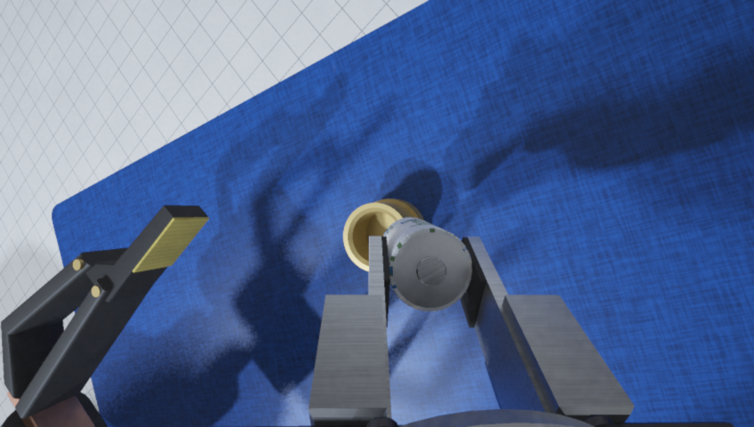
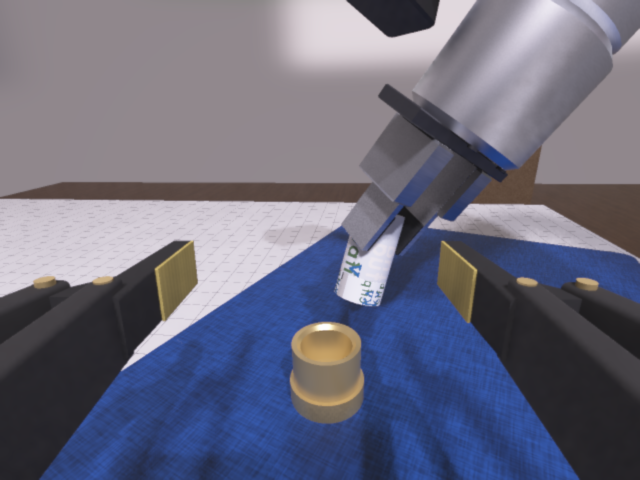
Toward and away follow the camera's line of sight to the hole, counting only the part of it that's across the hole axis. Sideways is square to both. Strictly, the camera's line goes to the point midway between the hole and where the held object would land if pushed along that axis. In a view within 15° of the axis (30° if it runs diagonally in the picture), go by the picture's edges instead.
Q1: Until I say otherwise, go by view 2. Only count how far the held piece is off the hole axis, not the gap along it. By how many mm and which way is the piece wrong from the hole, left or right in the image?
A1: 16.7 mm right
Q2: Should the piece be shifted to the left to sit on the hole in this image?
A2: Yes
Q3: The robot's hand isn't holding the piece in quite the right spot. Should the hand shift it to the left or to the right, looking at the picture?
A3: It should shift it to the left.
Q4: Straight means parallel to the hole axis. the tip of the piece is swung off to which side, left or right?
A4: left
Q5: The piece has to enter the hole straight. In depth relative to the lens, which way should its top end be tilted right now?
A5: Toward the lens
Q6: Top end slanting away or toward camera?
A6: away
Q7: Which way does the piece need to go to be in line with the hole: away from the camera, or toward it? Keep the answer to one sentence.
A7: It needs to go toward the camera.
